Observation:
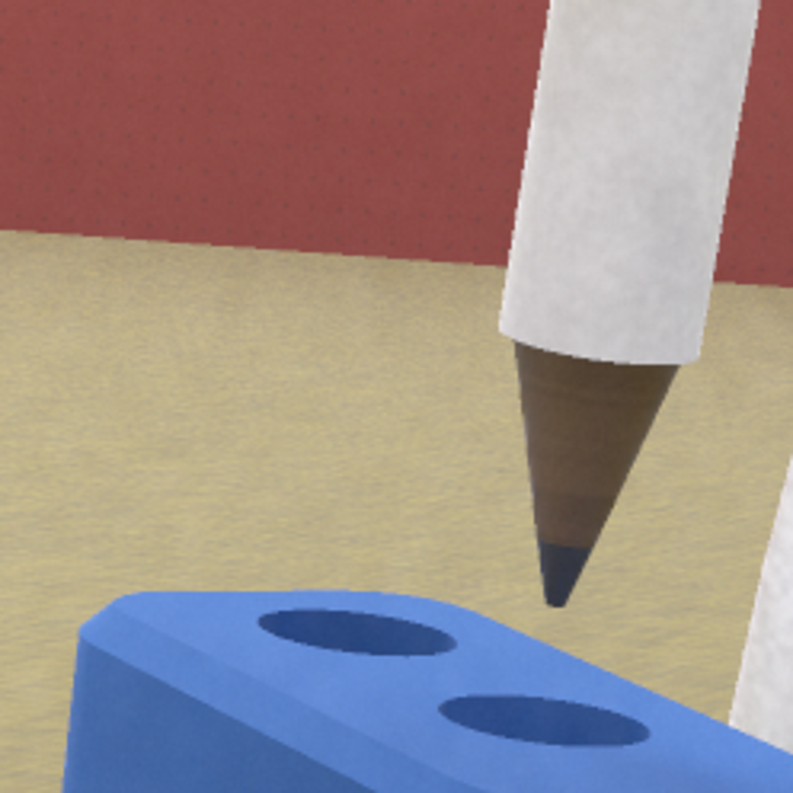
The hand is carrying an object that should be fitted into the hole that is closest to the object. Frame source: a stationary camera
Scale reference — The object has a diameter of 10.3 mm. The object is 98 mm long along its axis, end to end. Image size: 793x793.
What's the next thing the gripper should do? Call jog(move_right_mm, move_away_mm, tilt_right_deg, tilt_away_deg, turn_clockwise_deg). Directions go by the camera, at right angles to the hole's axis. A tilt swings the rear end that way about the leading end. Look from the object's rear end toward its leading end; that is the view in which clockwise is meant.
jog(0.2, 0.3, -2, 2, 0)
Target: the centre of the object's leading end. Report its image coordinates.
[555, 605]
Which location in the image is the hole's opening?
[544, 720]
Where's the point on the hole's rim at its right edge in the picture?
[651, 733]
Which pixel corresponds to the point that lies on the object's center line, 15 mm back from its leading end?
[602, 318]
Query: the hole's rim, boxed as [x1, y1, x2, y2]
[438, 695, 650, 747]
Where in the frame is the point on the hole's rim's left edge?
[438, 707]
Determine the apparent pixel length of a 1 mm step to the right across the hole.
19.4
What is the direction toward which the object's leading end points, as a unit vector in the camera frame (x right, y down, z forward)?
[-0.12, 0.94, 0.32]
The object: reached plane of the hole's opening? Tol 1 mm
No
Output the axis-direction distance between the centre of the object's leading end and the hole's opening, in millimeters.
6
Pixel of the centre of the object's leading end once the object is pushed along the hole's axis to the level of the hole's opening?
[539, 721]
